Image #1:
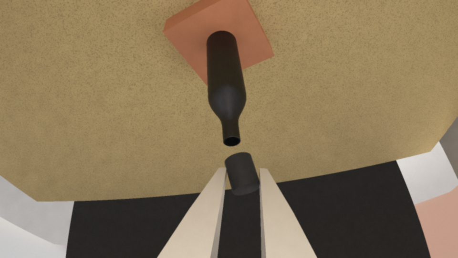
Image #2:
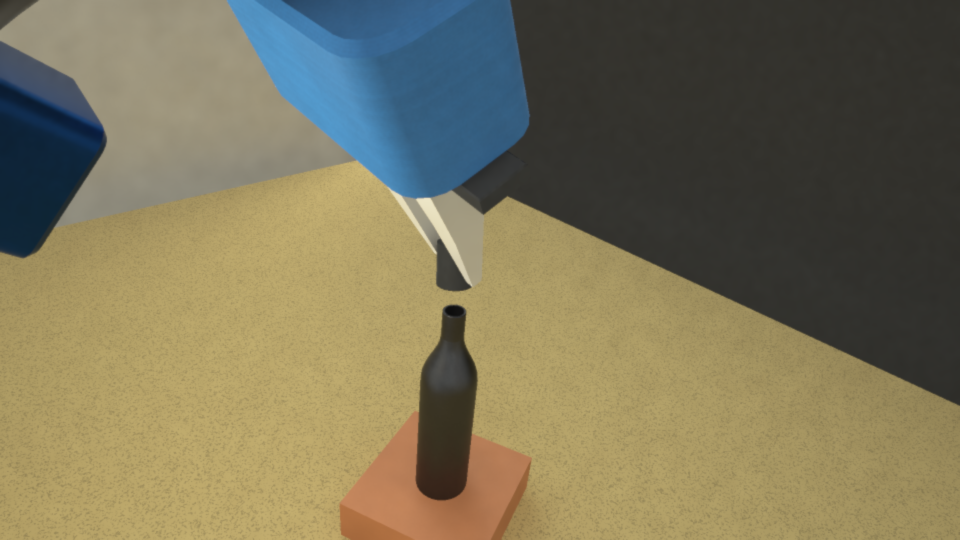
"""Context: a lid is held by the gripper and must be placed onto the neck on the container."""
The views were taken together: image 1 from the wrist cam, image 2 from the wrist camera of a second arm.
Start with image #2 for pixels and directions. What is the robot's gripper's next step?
Swing the lid's tail end 2.5° right and 10.0° towards the camera, pivoting on its leading end. Move the lid 0.08 cm right and 0.23 cm towards the camera. Then push it straight on.
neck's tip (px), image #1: (231, 141)
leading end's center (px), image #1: (237, 159)
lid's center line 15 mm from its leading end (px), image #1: (245, 183)
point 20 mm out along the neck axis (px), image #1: (235, 171)
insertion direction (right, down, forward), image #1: [-0.09, -0.79, 0.61]
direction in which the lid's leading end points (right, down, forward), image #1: [-0.25, -0.81, 0.53]
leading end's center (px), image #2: (454, 284)
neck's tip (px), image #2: (454, 310)
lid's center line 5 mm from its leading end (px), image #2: (455, 273)
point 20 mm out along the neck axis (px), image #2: (457, 270)
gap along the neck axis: 1.16 cm
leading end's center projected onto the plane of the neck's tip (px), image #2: (452, 307)
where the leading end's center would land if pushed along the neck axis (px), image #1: (235, 142)
